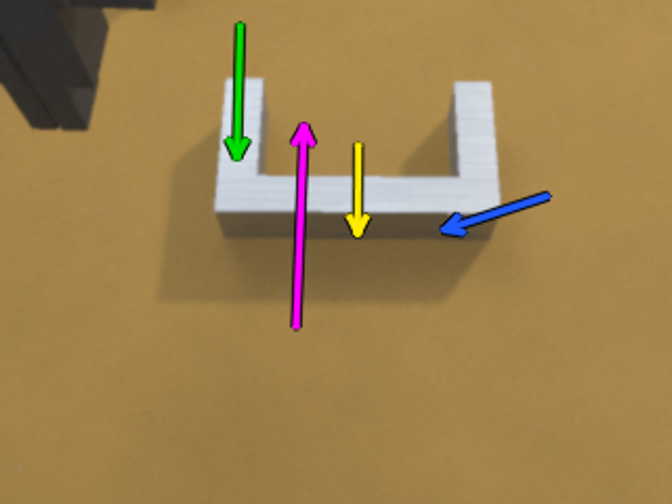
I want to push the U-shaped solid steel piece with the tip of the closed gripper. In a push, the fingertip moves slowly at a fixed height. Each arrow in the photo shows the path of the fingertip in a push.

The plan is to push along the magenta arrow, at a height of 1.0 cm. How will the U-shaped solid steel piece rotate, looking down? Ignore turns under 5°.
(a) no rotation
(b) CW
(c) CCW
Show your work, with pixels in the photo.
The push goes from (296, 326) to (304, 126).
In the photo, it goes mostly up.
The center of mass is at (358, 178). Projected to the push's height, it's at (358, 183).
The push's line passes left of the center of mass.
Pushing up, left of the center of mass, turns it clockwise.
Answer: b
